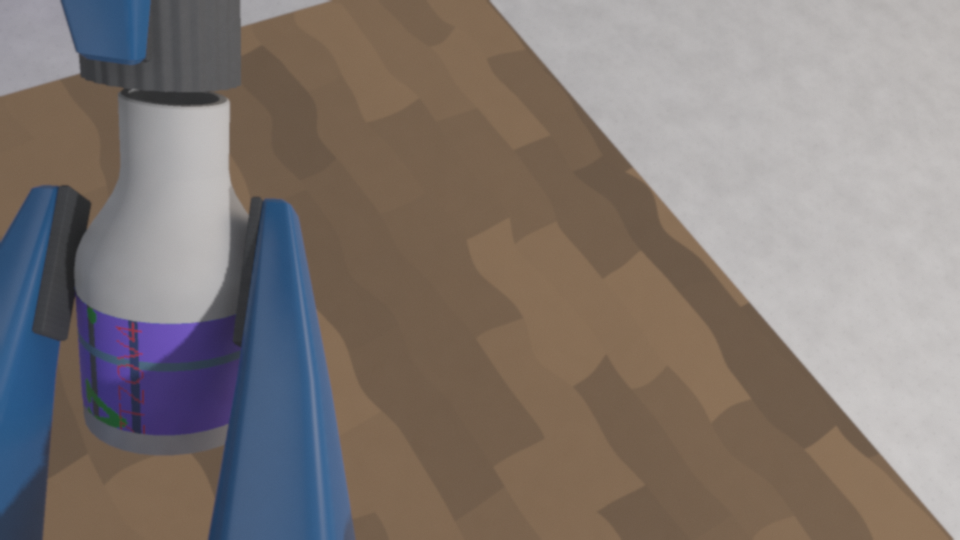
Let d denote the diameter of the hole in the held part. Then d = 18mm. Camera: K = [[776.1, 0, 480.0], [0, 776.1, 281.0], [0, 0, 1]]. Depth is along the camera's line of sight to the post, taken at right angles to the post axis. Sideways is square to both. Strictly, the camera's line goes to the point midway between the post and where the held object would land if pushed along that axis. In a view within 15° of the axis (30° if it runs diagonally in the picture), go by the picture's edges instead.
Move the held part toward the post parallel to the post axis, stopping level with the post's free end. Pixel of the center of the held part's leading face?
(163, 93)

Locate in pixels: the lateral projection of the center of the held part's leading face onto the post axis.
(174, 81)

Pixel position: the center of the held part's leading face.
(163, 78)

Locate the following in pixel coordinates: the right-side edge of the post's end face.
(229, 99)

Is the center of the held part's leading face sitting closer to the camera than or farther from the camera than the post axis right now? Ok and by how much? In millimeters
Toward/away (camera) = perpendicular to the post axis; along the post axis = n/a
1.3 mm farther

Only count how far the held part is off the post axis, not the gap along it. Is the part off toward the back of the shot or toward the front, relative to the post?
Toward the back

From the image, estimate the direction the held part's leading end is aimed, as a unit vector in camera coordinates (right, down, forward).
[-0.11, 0.92, 0.37]

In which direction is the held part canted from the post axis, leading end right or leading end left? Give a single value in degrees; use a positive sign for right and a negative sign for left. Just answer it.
+1

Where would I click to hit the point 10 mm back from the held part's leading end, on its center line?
(160, 10)

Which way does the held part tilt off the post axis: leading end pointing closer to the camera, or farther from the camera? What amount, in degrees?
2° closer

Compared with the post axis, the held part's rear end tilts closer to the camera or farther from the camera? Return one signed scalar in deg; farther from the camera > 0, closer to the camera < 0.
+2

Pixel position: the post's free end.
(175, 95)

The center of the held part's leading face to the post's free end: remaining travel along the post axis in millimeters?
2.2 mm

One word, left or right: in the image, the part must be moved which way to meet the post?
right

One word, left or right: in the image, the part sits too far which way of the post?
left

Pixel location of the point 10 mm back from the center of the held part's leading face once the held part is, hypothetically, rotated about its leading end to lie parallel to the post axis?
(162, 11)
